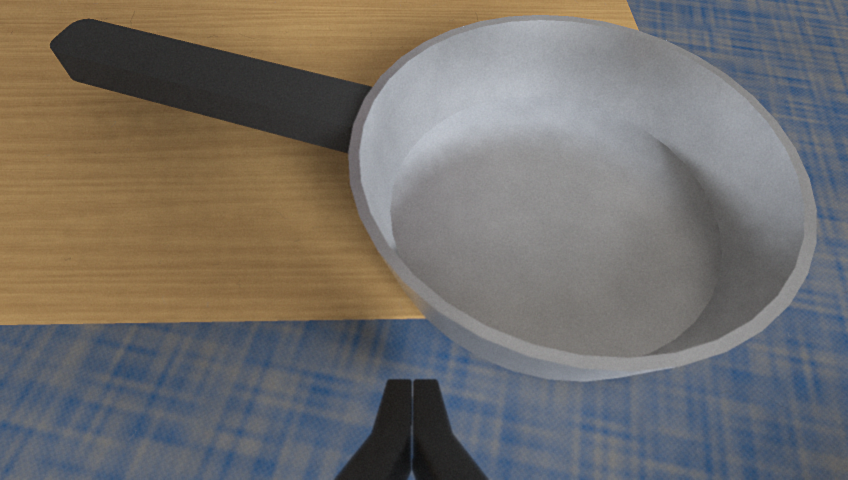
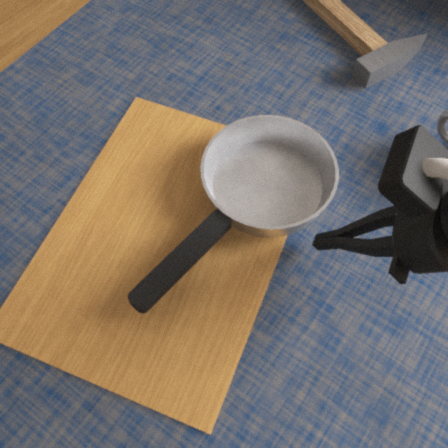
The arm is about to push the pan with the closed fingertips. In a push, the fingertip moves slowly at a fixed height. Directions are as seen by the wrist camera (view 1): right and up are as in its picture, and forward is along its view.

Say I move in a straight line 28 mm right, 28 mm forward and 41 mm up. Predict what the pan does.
It slides along with almost no turn.

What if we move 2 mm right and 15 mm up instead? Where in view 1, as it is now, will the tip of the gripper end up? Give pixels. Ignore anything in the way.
[420, 342]

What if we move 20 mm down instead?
[412, 469]
